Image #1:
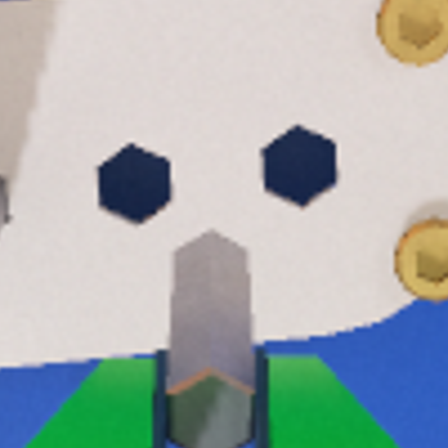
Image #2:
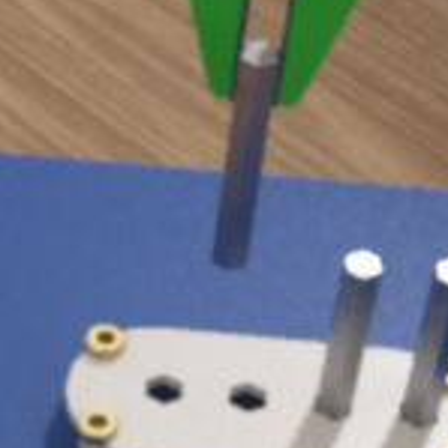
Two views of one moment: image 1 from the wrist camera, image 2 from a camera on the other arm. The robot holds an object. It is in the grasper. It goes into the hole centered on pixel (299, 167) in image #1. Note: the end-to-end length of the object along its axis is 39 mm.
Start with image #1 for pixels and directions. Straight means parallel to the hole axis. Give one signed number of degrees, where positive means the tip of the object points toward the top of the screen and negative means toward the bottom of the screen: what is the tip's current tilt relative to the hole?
3

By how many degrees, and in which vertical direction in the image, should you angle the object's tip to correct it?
3° down

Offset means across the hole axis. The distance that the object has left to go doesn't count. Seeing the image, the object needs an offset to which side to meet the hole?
The right

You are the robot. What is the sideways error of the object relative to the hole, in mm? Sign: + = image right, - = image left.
-7.0 mm

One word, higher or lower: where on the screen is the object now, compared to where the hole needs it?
lower

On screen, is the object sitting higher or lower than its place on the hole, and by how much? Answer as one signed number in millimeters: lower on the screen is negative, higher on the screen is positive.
-3.8 mm

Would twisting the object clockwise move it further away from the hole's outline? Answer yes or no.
Yes

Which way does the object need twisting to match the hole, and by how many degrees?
Counterclockwise, 6°

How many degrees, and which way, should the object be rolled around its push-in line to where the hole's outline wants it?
6° counterclockwise.
